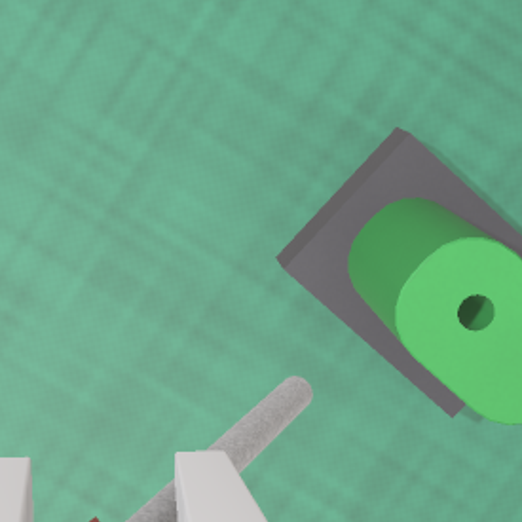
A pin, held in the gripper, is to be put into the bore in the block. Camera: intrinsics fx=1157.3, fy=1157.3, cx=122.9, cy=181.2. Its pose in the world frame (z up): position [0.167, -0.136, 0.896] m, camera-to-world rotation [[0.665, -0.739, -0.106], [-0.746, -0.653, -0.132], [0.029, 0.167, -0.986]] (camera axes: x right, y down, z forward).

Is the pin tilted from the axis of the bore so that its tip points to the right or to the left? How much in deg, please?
right, 28°

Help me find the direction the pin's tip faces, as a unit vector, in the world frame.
[0.30, -0.36, -0.88]
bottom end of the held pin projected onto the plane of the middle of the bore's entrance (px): (262, 322)

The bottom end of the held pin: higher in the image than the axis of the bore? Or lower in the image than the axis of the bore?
lower

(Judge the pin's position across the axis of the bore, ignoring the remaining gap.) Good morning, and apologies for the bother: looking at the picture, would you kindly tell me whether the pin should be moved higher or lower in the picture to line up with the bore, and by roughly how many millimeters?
Higher, by 1.2 mm

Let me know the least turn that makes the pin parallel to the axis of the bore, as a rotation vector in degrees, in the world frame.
[22, 18, 0]

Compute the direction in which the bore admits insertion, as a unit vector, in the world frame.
[0.00, 0.00, -1.00]
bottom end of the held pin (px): (297, 391)
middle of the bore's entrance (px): (476, 312)
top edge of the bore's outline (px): (477, 294)

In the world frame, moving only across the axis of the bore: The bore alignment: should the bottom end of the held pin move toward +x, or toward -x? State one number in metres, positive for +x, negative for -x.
0.0225

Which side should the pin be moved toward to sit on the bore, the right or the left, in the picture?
right

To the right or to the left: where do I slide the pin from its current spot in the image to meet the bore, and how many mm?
To the right, 32.5 mm
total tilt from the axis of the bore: 28°
